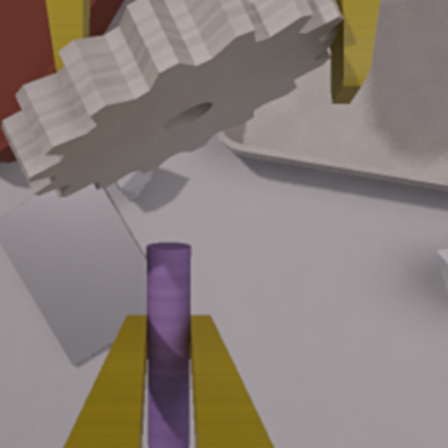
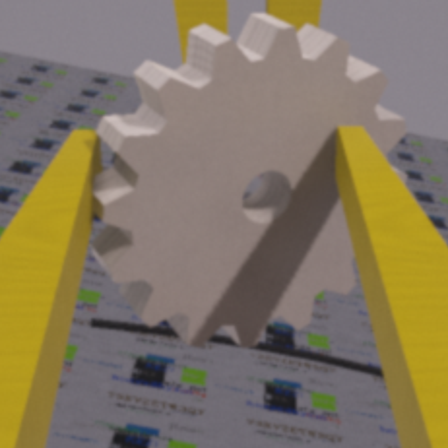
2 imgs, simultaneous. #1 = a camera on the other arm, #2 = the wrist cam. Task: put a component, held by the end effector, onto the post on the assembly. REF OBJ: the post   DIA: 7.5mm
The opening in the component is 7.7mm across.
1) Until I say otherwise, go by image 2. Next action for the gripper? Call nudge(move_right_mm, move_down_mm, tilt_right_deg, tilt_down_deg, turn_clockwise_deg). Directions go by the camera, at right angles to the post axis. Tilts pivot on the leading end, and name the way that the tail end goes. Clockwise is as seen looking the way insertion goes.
nudge(2.7, 17.5, -26, -15, 0)
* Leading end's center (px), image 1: [187, 117]
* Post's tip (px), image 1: [168, 246]
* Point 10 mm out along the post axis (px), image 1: [168, 185]
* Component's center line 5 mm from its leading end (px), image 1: [171, 84]
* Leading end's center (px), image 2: [240, 176]
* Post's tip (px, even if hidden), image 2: [253, 265]
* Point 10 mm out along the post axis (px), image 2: [255, 278]
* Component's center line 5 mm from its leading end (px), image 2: [256, 188]
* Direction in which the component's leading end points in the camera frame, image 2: [-0.46, -0.34, 0.82]
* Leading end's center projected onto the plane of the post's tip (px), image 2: [237, 160]
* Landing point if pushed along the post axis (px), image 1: [186, 268]
